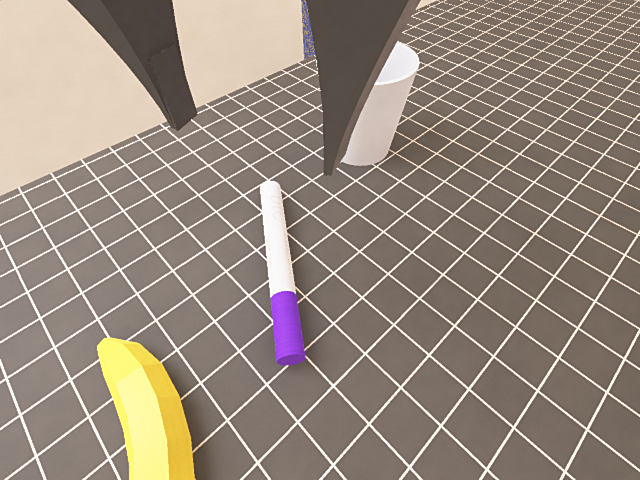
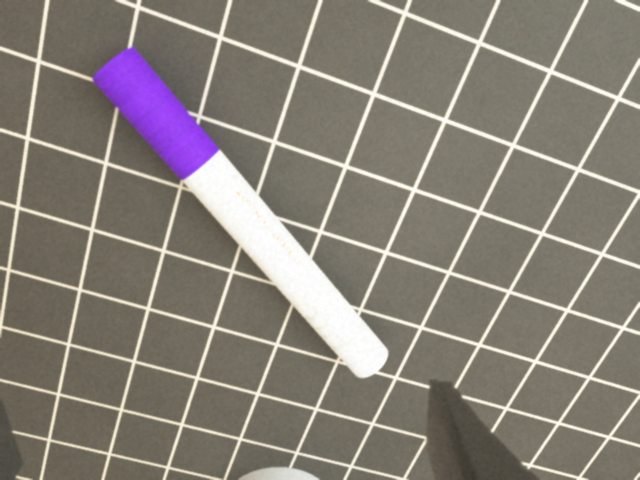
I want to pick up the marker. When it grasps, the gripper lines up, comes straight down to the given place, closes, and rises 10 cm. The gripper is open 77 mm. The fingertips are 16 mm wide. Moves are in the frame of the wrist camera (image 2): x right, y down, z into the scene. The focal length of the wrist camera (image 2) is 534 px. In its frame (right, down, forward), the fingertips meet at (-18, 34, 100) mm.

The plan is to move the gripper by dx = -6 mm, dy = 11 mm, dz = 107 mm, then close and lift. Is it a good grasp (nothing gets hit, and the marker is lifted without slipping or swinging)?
No

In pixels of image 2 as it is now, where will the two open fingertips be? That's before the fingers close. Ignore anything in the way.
(158, 361) and (357, 352)

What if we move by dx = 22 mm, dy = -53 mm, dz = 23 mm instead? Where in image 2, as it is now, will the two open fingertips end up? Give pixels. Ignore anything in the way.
(167, 165) and (502, 152)

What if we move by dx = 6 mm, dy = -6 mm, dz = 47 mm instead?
(132, 349) and (412, 336)
